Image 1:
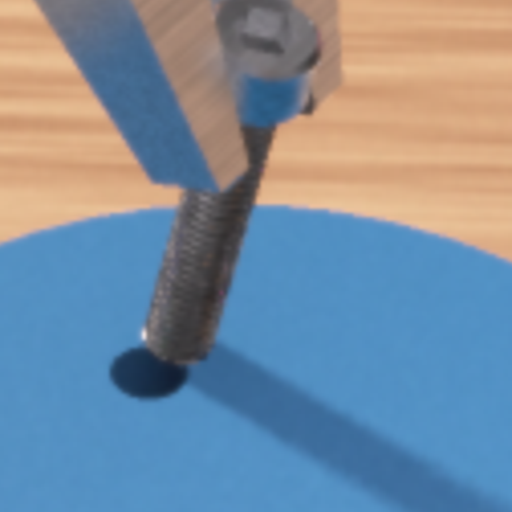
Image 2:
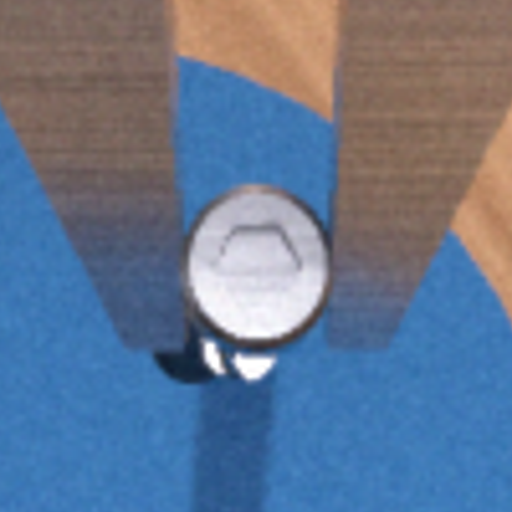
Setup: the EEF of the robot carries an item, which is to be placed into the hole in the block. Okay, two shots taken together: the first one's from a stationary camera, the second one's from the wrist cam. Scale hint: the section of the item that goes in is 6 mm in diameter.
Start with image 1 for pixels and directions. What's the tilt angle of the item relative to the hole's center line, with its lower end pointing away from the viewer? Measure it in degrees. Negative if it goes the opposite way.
5

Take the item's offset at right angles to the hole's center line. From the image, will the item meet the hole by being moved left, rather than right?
Yes

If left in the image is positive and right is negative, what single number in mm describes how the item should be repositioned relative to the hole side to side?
+2 mm

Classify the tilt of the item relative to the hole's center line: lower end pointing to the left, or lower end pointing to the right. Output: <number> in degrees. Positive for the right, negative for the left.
-11

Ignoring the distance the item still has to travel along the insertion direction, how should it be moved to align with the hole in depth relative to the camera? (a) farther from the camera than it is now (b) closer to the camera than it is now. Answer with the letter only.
b

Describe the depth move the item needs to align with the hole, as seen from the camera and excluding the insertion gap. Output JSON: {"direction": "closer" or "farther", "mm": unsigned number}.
{"direction": "closer", "mm": 3}

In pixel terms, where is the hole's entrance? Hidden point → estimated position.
(149, 372)

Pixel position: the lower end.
(177, 340)

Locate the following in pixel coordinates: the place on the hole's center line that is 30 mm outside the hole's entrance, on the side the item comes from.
(151, 84)

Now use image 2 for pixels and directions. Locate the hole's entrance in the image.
(191, 341)

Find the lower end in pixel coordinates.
(241, 339)

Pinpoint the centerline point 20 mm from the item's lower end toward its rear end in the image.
(249, 302)

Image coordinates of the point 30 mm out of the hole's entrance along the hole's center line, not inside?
(176, 180)

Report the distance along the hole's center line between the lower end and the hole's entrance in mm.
1 mm

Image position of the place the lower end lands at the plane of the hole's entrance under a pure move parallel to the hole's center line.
(241, 342)

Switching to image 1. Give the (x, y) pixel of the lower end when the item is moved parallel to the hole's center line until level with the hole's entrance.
(177, 347)
